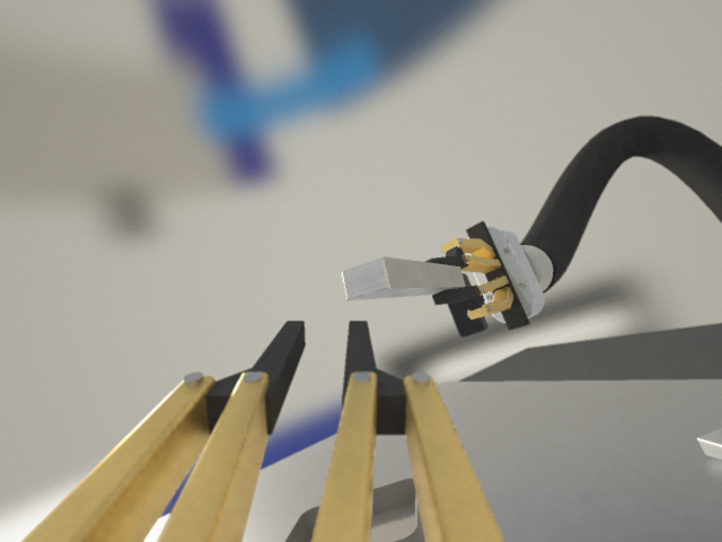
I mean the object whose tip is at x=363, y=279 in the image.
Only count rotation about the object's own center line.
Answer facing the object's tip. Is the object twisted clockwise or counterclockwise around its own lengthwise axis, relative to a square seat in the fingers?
clockwise
